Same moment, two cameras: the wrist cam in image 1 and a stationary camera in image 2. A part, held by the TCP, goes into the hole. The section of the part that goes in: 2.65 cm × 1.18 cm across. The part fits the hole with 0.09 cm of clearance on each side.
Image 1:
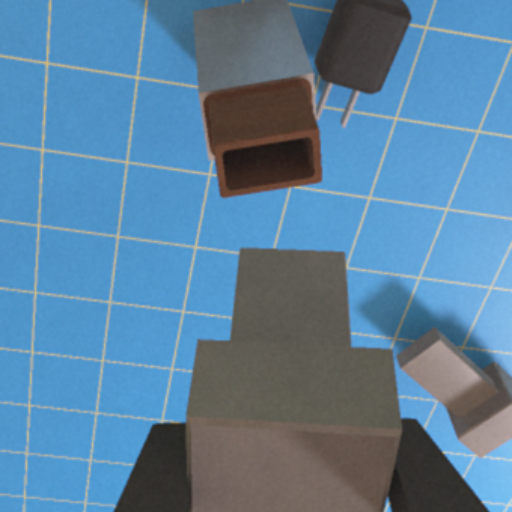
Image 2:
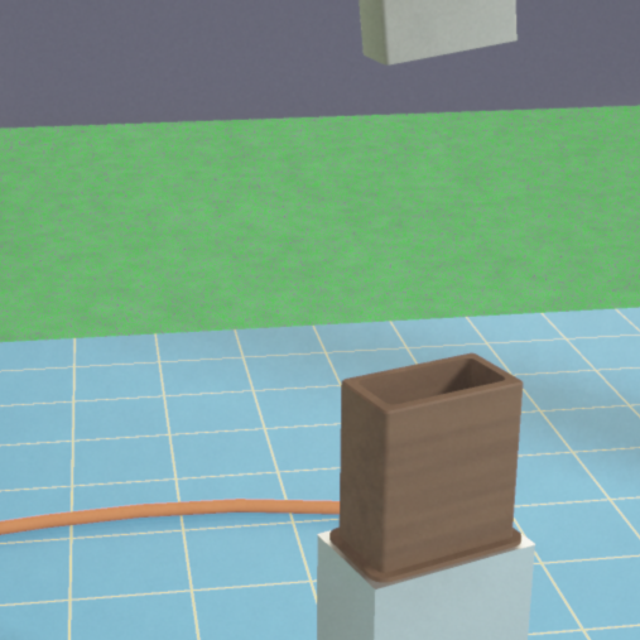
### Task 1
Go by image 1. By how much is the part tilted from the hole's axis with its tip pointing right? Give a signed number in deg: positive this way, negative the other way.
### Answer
+7
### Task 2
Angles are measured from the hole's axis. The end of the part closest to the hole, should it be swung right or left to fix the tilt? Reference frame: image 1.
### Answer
It should be swung left.
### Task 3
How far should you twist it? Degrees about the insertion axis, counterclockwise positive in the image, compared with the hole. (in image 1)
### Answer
+8
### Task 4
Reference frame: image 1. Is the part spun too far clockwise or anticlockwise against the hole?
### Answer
clockwise
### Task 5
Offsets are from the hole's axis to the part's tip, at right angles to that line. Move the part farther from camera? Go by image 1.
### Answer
Yes
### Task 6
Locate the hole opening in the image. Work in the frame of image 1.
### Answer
(268, 164)
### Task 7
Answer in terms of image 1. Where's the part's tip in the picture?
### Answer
(290, 269)
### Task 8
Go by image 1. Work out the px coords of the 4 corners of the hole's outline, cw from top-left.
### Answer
(221, 151), (312, 136), (314, 177), (227, 191)
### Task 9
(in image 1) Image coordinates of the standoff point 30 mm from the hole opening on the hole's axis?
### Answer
(277, 209)
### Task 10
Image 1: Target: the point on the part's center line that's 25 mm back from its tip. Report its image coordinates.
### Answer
(289, 328)
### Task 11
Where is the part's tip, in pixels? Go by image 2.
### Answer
(439, 47)
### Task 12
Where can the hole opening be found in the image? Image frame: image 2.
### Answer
(432, 380)
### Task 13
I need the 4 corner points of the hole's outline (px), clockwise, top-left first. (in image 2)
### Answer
(355, 381), (471, 357), (509, 379), (389, 405)
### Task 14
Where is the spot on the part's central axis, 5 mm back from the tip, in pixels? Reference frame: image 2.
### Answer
(438, 20)
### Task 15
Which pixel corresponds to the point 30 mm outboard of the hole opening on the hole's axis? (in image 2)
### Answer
(438, 239)
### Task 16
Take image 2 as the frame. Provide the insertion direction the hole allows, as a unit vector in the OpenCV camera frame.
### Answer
[0.01, 0.93, 0.37]
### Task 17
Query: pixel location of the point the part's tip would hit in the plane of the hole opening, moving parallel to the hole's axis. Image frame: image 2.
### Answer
(426, 376)
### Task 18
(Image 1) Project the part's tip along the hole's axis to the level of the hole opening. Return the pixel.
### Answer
(268, 157)
